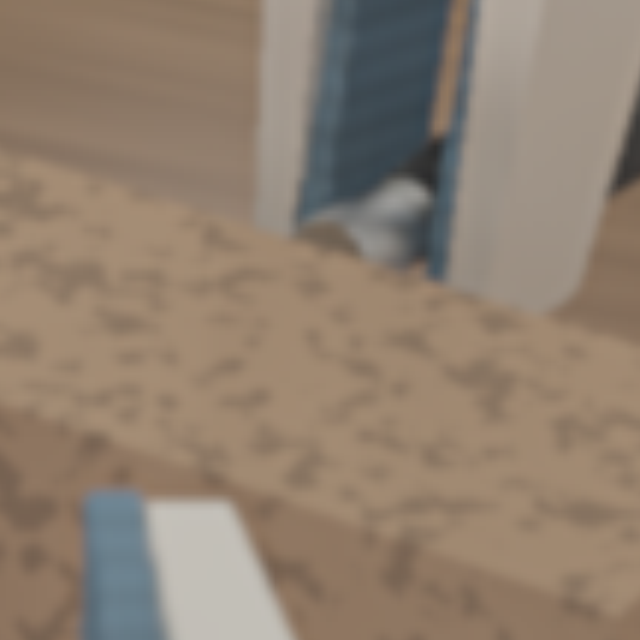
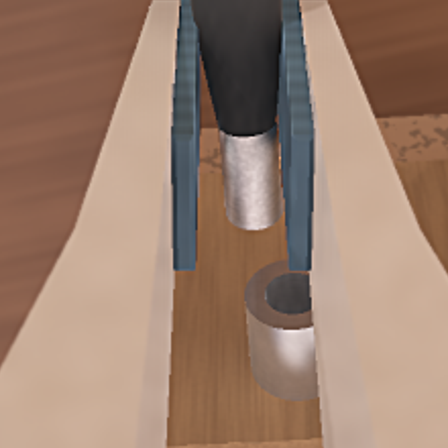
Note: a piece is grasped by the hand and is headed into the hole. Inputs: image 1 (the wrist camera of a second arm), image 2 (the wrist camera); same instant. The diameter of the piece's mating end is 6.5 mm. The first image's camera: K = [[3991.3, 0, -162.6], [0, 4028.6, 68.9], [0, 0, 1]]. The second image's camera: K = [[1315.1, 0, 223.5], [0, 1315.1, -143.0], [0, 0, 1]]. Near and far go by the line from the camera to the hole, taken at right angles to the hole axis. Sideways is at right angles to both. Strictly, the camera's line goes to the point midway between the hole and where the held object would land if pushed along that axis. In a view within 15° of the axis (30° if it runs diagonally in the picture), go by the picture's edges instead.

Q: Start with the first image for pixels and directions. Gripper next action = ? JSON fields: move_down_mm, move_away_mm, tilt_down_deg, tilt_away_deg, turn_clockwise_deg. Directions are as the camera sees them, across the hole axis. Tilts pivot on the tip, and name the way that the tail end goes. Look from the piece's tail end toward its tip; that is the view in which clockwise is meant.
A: {"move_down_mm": 2.4, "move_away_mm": -2.9, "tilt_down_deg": -4, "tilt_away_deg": -4, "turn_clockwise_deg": 0}
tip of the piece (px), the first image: (326, 262)
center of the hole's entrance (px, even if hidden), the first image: (294, 326)
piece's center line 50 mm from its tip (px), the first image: (607, 118)
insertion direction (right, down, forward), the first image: [-0.56, 0.28, -0.78]
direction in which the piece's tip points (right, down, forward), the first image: [-0.55, 0.19, -0.81]
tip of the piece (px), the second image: (254, 213)
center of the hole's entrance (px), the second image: (293, 293)
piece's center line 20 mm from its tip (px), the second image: (241, 57)
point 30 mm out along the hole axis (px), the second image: (277, 79)
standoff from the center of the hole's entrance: 11.7 mm
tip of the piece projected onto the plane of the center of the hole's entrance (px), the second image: (261, 292)
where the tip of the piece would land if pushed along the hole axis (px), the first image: (246, 316)
